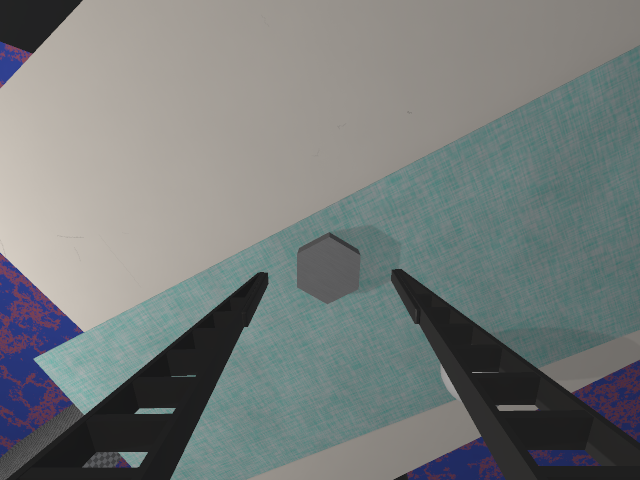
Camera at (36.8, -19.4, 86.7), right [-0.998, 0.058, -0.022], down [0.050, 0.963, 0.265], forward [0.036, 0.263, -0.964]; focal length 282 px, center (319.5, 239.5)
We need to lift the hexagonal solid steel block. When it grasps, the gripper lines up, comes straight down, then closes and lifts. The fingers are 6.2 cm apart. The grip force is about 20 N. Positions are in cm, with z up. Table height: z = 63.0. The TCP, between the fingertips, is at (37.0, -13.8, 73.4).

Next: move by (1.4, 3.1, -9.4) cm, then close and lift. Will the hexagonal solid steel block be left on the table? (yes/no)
yes

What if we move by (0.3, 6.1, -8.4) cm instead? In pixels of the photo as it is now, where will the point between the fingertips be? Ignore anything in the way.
(328, 304)

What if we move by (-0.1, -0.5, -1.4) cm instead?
(329, 257)

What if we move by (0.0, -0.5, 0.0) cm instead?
(328, 266)

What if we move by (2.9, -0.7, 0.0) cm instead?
(270, 265)

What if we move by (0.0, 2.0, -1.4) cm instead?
(330, 299)

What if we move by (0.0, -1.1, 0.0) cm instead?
(328, 256)

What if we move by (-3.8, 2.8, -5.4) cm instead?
(383, 280)

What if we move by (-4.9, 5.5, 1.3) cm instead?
(431, 381)
